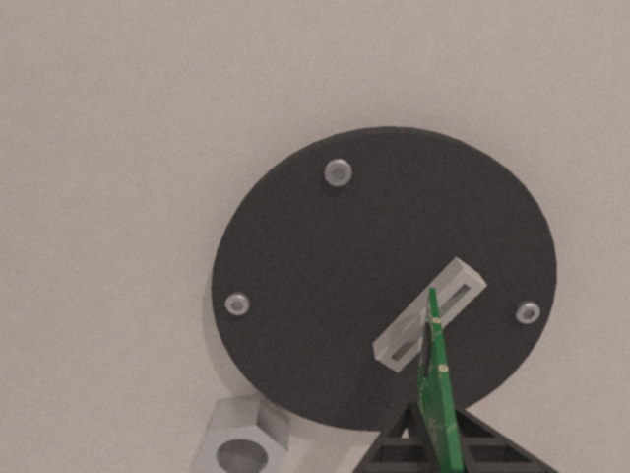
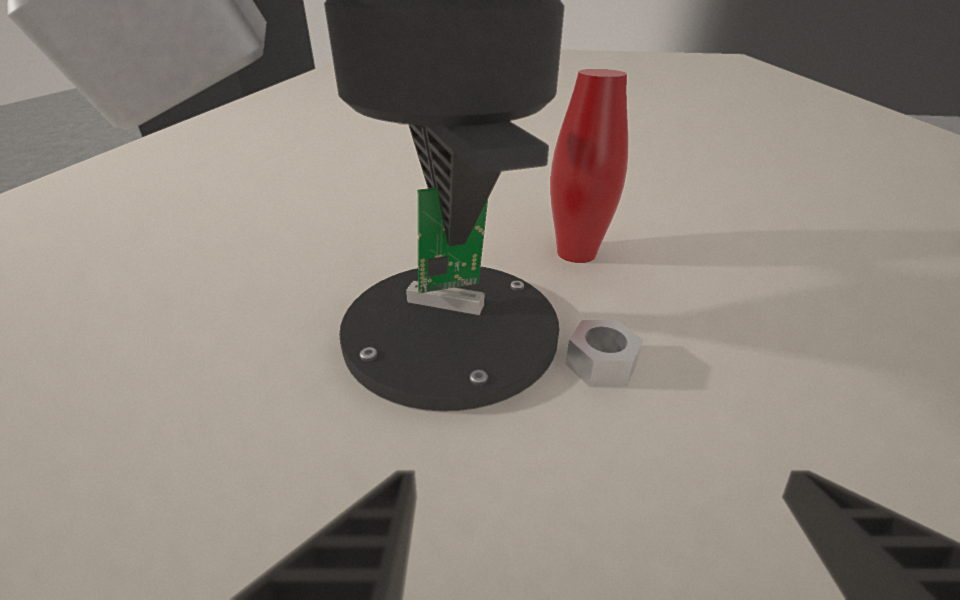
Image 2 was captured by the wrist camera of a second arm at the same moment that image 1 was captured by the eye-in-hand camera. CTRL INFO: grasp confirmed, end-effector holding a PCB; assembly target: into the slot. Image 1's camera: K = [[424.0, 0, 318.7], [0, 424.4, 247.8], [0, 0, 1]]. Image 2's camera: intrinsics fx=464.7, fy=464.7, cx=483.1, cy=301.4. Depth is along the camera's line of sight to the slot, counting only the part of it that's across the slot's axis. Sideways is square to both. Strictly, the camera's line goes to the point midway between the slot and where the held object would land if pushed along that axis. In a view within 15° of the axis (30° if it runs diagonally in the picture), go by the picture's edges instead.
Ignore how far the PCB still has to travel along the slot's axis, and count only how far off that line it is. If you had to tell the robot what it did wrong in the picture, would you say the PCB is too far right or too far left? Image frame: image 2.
I'd say it's too far right.

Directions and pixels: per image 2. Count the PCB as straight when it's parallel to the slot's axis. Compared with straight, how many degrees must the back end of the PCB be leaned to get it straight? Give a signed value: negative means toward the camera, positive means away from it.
+9°

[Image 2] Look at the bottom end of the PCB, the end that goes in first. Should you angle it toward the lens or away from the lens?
toward

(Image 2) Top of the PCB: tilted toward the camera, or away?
Toward

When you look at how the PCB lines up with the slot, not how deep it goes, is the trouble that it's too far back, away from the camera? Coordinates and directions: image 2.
No

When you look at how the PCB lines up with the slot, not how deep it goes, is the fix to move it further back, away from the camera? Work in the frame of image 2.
Yes

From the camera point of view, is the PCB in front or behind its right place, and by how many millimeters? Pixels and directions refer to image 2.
In front, 0.8 mm

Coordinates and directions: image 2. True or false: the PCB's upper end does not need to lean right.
true

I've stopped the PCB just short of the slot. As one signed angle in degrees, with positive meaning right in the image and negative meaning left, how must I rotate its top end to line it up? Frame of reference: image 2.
-4°

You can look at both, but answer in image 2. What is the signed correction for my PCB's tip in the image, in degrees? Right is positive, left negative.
4°

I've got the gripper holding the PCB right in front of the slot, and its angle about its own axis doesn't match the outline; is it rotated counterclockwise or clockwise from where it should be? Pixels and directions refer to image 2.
It's rotated 36° counterclockwise from where it should be.

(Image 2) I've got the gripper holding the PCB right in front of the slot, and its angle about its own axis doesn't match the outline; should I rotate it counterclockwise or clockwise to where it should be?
Rotate it 36° clockwise.
